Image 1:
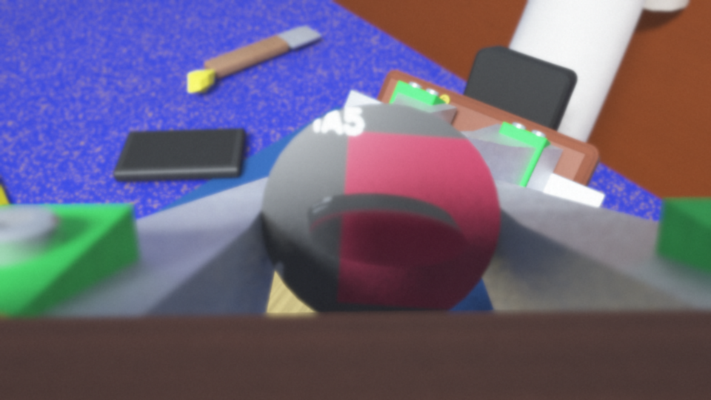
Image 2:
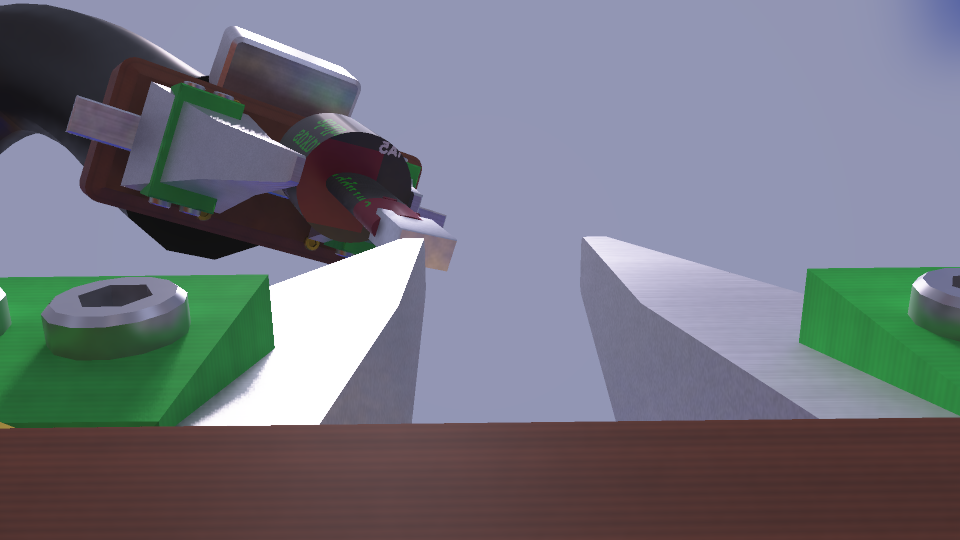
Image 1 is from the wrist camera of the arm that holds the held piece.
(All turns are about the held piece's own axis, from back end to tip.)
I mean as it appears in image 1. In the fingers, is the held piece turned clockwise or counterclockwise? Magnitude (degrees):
Clockwise, 5°
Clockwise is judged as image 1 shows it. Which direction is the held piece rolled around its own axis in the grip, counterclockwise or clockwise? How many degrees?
Clockwise, 5°
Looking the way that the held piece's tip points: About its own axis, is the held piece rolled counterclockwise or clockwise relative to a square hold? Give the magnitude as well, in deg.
Clockwise, 5°
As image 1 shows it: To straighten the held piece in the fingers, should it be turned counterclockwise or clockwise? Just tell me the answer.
Counterclockwise
